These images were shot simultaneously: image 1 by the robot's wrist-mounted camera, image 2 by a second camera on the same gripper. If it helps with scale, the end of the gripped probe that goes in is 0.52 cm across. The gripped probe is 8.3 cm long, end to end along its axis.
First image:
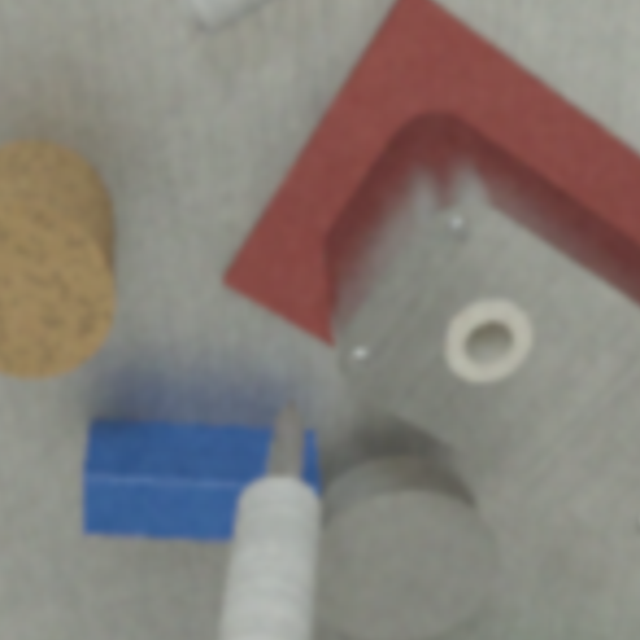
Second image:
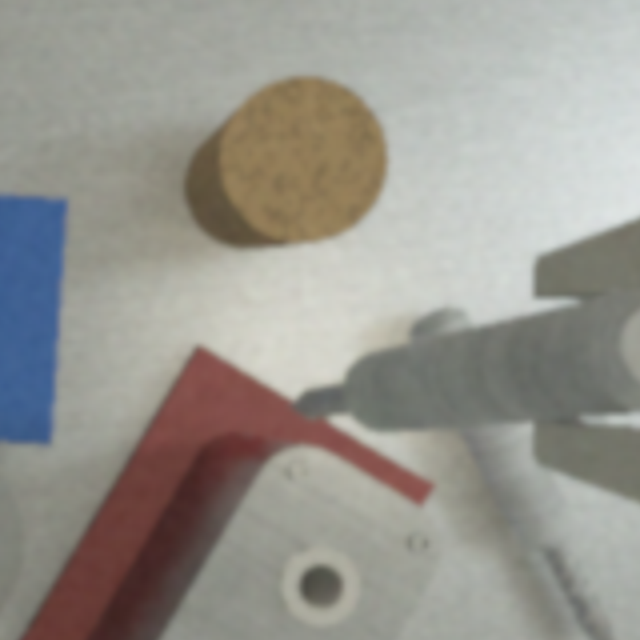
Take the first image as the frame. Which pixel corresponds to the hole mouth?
x=488, y=343

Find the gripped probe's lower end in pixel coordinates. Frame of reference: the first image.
x=292, y=400

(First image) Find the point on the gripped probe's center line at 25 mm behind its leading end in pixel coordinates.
x=282, y=487

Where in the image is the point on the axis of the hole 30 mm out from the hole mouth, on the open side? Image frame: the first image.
x=522, y=449

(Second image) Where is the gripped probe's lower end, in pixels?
x=292, y=406

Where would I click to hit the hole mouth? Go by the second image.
x=321, y=586

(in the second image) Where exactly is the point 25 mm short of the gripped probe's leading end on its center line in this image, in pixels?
x=362, y=395

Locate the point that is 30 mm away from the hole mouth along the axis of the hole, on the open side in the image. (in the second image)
x=406, y=630

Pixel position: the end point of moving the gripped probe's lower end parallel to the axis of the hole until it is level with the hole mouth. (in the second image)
x=280, y=405

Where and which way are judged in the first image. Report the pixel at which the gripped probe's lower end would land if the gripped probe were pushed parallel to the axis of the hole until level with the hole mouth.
x=291, y=382

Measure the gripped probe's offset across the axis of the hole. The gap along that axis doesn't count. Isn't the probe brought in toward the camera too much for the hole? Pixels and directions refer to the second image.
Yes

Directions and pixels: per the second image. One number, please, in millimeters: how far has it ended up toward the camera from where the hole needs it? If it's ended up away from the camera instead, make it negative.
+17 mm

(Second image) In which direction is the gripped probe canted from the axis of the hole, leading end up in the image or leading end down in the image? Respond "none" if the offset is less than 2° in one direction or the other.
Down

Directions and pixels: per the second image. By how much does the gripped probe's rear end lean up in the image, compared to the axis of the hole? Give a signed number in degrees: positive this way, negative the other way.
6.4

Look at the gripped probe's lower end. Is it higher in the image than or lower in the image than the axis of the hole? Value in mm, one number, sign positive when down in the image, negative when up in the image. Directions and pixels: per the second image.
-28

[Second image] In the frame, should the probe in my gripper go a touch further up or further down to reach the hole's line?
down

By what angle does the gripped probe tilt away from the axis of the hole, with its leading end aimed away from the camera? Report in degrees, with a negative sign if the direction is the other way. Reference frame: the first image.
3.1
